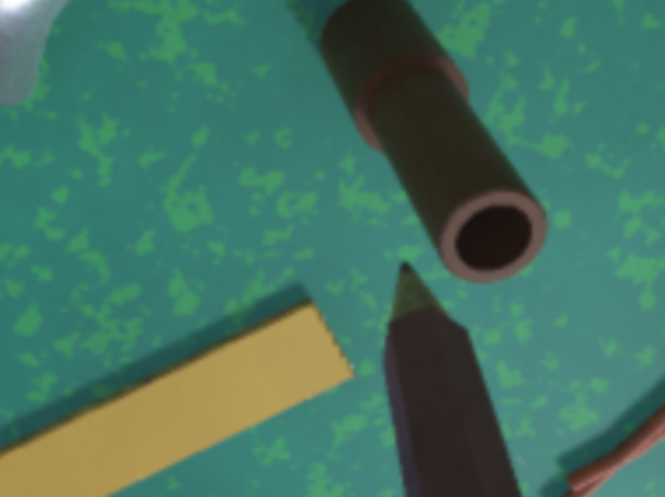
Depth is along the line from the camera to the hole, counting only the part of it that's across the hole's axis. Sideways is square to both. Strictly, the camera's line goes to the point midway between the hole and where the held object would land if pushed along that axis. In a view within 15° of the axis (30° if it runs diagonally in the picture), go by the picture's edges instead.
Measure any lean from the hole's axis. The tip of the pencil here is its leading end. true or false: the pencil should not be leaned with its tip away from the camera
true
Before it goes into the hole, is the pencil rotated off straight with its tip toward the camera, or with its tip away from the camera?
It's rotated with its tip away from the camera.
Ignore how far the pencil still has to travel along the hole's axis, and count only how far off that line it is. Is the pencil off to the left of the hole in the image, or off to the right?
It's off to the left.
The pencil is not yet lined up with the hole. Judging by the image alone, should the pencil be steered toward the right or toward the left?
Toward the right
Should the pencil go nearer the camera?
No
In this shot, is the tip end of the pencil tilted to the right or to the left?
It's tilted to the right.
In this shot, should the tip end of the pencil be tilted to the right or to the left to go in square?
It should be tilted to the left.
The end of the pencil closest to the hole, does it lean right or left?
It leans right.
